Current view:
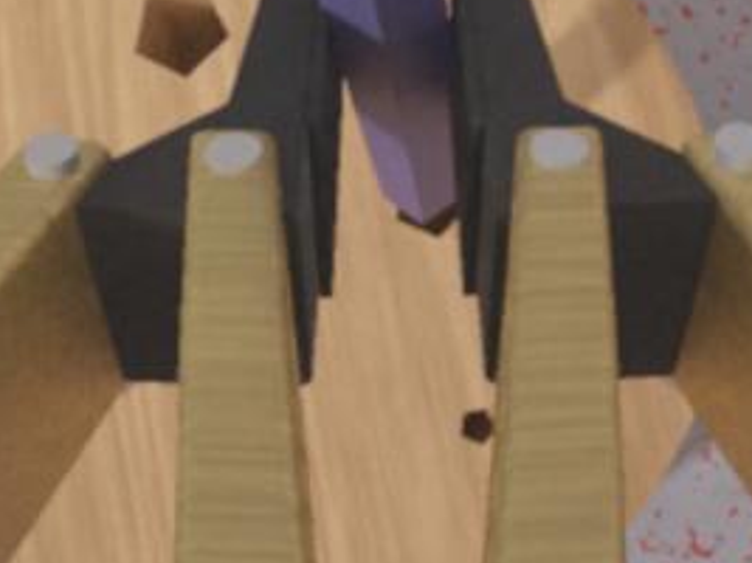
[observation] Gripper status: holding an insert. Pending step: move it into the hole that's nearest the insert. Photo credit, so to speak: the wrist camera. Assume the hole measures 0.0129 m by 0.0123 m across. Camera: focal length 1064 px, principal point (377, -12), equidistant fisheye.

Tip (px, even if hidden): (423, 185)
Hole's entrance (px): (430, 200)
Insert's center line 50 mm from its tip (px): (398, 61)
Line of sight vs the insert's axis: 17°
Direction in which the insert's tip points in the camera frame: [0.10, 0.46, 0.88]
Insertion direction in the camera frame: [0.02, 0.37, 0.93]
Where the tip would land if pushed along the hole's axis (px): (421, 197)
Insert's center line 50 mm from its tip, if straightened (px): (432, 100)
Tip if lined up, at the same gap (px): (432, 188)
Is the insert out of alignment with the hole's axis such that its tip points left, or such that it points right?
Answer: Right
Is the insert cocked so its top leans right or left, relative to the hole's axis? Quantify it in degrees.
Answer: Left, 4°
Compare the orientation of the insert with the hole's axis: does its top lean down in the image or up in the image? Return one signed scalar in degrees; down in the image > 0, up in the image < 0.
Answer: -6
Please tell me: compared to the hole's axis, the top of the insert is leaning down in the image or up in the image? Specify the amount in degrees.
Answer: Up, 6°
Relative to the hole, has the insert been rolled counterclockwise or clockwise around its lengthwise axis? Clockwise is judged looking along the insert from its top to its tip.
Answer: Clockwise
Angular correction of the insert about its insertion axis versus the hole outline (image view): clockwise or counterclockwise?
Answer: counterclockwise
